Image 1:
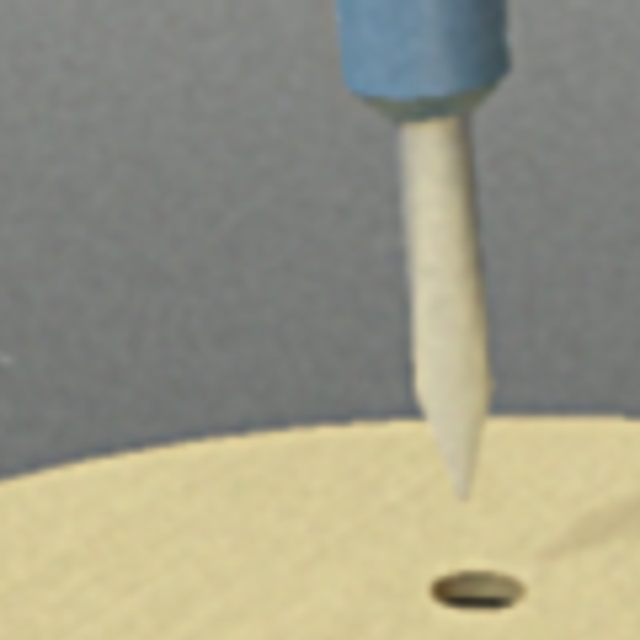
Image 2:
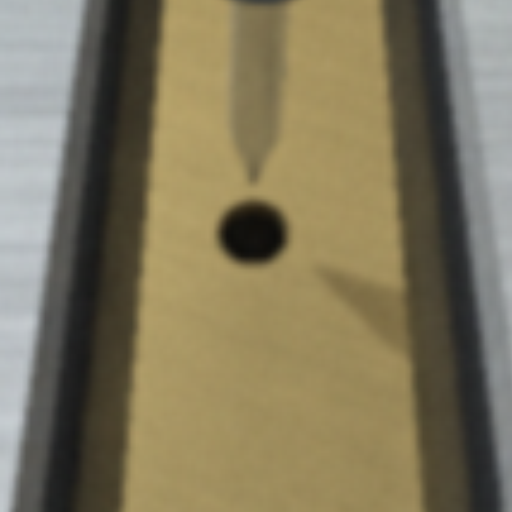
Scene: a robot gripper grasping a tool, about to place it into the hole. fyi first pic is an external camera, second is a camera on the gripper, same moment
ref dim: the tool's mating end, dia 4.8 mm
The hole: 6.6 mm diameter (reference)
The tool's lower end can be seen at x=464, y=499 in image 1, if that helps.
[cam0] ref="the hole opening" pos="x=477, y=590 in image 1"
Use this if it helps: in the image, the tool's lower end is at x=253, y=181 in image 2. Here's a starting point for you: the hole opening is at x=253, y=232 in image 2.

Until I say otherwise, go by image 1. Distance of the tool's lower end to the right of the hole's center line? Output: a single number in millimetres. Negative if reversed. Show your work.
Tip at x=464, y=499, hole at x=477, y=590
Gap along the axis ≈ 6.4 mm
Pushed straight in, it lands at x=463, y=590
Its miss has a component of 14.0 px to the left
Scale that way ≈ 15.12 px/mm
Offset = 14.0 / 15.12 = 0.9 mm
Answer: -0.9
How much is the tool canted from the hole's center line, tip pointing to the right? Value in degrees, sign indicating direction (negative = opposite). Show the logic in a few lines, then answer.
Tip at x=464, y=499
20 mm back along its center line: x=438, y=191
If it were straight, that would be at x=465, y=193
The difference has a component of 27.9 px to the left
At about 16.16 px/mm, that's 27.9 / 16.16 = 1.7 mm
Its top leans asin(1.7 / 20) = 5° that way, so its tip points to the right
Answer: 5
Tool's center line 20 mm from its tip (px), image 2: x=259, y=19
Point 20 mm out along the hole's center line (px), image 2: x=254, y=94
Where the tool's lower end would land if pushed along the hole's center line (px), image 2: x=252, y=222
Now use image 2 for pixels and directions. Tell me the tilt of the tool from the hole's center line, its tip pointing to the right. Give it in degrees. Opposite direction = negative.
-1
